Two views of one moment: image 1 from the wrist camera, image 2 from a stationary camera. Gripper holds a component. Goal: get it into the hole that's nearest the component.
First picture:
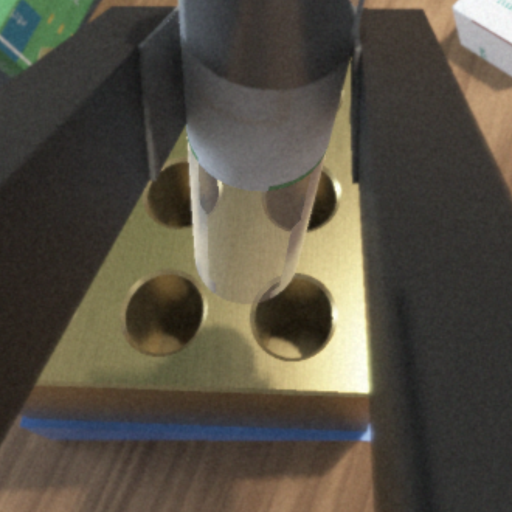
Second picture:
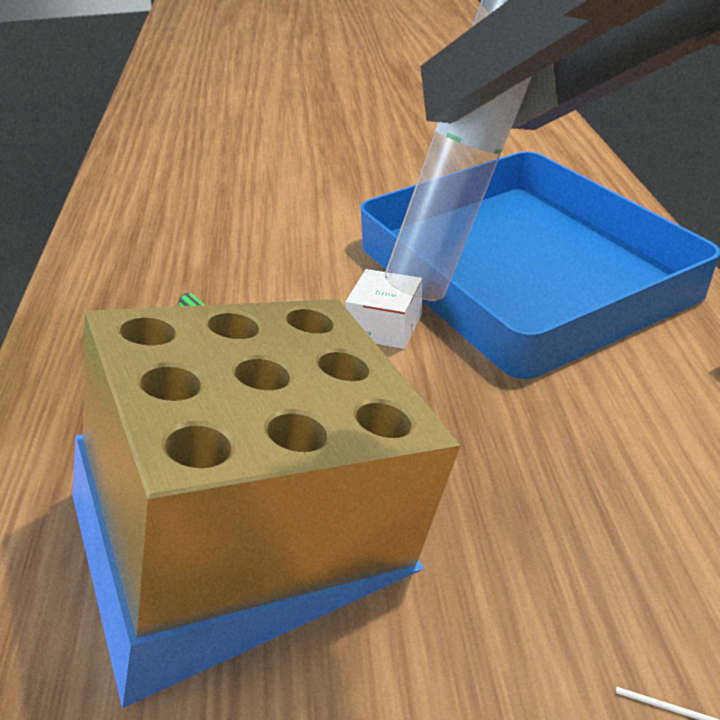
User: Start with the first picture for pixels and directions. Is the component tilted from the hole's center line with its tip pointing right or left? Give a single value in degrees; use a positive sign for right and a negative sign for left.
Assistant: -8
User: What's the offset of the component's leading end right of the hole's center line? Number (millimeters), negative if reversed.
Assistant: -8.3
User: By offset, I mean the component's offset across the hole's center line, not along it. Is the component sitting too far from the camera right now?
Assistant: No
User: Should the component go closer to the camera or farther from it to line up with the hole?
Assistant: Farther
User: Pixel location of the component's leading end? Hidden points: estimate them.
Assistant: x=247, y=254
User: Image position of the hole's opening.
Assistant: x=293, y=315
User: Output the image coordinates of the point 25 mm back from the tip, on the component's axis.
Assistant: x=251, y=207
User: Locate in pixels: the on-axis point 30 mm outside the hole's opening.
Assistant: x=288, y=287
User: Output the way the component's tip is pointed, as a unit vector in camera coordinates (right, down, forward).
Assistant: [-0.13, 0.57, 0.81]
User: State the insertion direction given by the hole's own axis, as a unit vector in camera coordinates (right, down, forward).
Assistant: [0.01, 0.54, 0.84]
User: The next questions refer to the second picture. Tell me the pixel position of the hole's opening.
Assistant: x=384, y=417
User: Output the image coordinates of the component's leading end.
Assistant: x=413, y=287
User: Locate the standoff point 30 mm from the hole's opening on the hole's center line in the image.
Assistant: x=401, y=361
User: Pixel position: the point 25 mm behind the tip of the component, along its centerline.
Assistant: x=436, y=225
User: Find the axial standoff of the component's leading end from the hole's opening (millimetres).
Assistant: 67.5
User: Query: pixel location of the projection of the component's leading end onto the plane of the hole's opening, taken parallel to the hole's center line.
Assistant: x=374, y=425
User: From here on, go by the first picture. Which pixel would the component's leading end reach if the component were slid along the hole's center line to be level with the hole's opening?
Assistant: x=269, y=328
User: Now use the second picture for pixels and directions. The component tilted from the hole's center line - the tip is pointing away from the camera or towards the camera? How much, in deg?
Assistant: 7° towards
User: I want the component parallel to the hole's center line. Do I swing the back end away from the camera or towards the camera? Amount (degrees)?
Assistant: 7° towards
